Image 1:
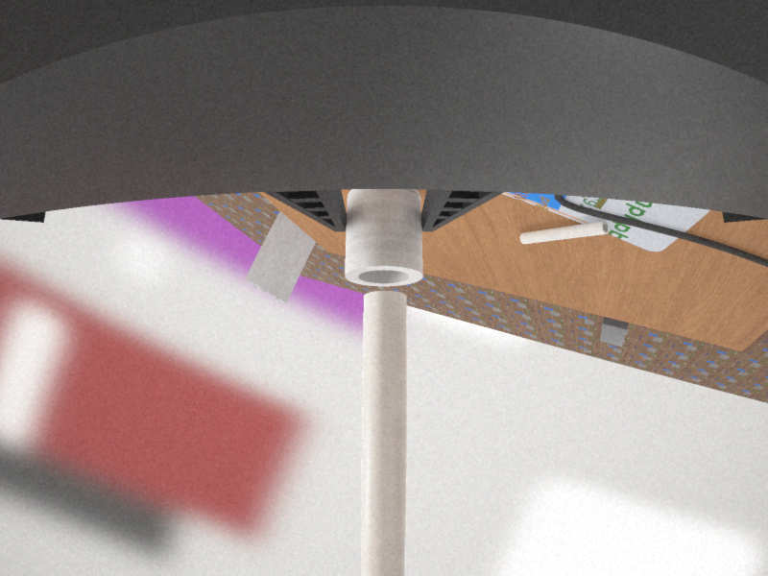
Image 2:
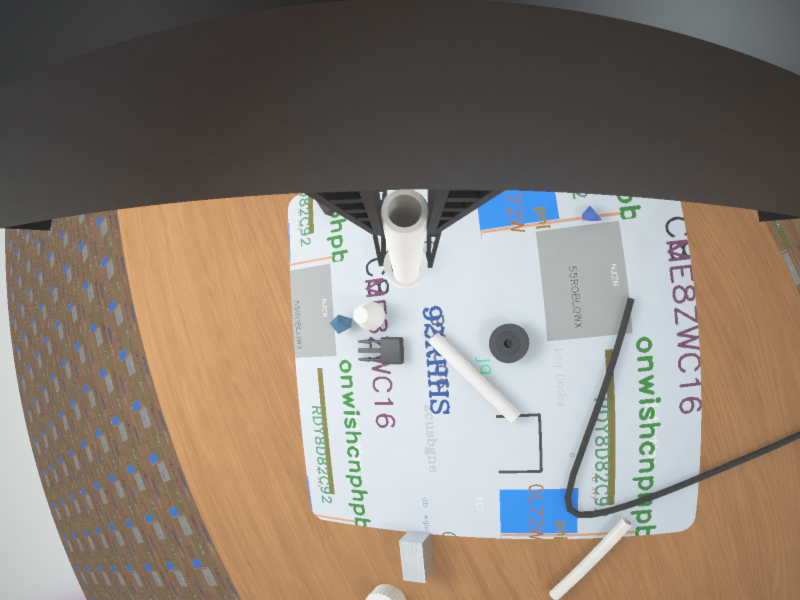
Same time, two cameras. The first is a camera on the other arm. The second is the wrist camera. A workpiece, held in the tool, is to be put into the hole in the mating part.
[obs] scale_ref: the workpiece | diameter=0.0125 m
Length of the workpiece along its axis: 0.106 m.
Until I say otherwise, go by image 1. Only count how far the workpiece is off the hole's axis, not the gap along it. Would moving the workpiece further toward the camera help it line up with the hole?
Yes
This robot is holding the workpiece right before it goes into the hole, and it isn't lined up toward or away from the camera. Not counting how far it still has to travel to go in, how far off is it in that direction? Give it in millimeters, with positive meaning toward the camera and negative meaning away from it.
-3.6 mm
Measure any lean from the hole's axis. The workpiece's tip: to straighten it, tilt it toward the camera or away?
Toward, by 3°.
